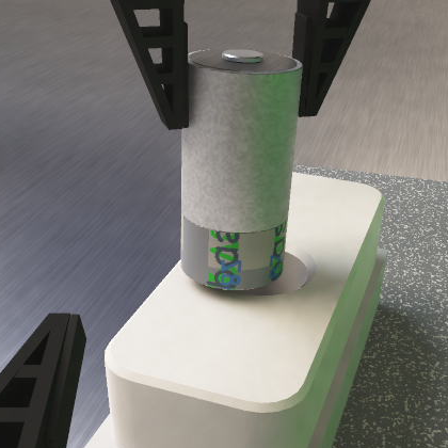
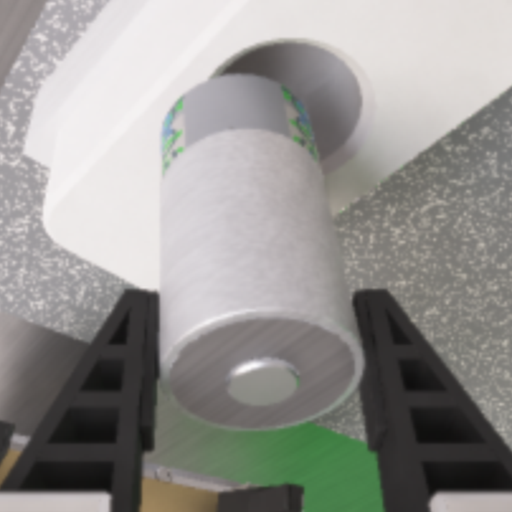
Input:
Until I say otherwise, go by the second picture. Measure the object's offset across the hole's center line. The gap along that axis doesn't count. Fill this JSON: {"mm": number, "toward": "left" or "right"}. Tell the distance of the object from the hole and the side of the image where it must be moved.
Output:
{"mm": 8.6, "toward": "right"}
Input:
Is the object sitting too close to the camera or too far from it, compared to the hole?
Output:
Too far
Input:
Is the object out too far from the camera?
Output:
Yes
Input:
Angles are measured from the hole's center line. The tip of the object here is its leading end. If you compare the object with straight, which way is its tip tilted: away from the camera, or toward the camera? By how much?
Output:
Away from the camera, 2 degrees
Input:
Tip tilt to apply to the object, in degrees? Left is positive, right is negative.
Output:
-3°
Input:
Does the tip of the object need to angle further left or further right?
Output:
Further right
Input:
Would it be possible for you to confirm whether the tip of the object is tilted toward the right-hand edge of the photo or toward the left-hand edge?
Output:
It is tilted toward the left-hand edge.
